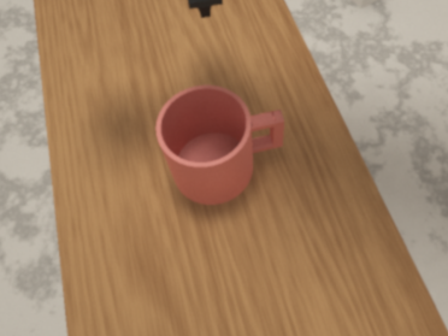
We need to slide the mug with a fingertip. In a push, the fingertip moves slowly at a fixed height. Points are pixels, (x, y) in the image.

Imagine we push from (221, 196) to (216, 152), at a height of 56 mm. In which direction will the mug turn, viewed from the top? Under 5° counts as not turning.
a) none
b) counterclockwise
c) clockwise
a
